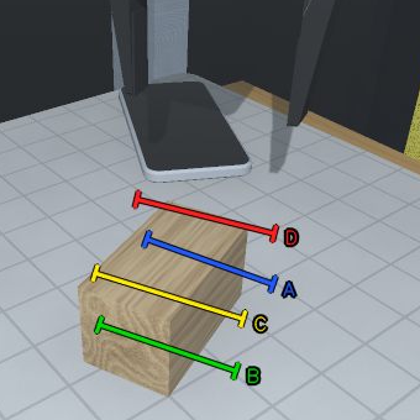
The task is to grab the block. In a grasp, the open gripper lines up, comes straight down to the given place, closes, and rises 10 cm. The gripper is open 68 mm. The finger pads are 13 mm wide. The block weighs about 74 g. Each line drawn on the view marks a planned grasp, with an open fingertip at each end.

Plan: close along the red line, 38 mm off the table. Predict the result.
It's held firmly, and lifts cleanly.
